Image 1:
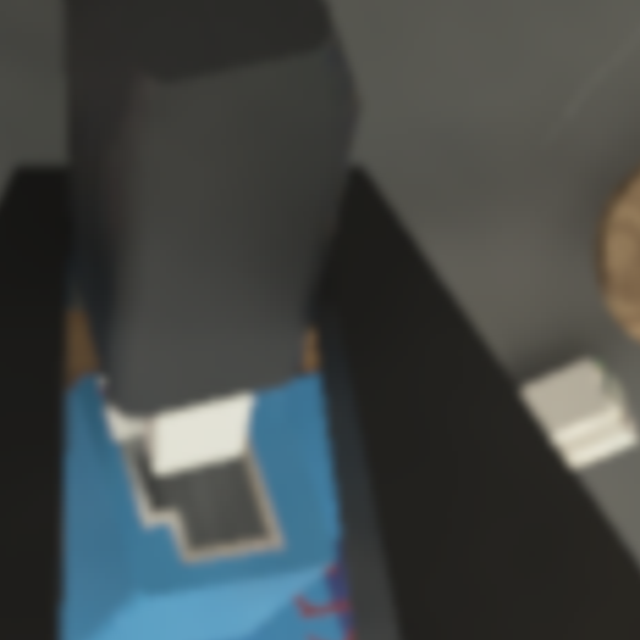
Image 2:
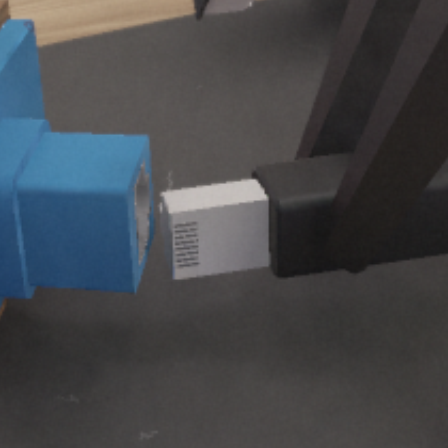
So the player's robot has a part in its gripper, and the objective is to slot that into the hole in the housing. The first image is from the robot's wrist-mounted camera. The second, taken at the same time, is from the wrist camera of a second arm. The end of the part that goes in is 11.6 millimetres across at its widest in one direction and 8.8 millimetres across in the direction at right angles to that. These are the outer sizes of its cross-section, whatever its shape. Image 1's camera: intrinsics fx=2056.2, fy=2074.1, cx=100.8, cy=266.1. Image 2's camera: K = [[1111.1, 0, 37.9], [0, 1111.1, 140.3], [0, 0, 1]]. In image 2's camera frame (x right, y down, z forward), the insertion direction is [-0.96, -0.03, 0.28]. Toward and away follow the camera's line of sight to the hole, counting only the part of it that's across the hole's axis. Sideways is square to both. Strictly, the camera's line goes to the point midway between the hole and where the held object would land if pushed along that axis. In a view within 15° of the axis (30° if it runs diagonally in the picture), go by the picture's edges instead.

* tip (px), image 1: (177, 393)
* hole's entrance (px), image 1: (206, 470)
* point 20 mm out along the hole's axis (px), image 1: (321, 352)
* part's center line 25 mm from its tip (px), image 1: (190, 252)
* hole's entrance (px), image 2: (141, 213)
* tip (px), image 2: (166, 236)
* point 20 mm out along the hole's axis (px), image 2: (279, 220)
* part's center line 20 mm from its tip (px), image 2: (296, 217)
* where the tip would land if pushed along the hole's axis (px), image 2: (146, 234)
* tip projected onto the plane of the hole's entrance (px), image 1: (162, 411)

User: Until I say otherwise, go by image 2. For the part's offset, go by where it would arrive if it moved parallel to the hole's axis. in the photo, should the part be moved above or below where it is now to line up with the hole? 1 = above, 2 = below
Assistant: 1

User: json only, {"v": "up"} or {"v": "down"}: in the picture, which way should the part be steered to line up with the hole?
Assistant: {"v": "up"}

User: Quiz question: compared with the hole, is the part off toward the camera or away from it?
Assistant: Away from it

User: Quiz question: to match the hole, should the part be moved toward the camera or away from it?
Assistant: Toward it

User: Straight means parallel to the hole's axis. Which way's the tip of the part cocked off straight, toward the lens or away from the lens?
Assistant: Toward

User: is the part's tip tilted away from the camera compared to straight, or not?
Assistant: no

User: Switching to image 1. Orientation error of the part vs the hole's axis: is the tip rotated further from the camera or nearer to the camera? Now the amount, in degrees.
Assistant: further, 18 degrees
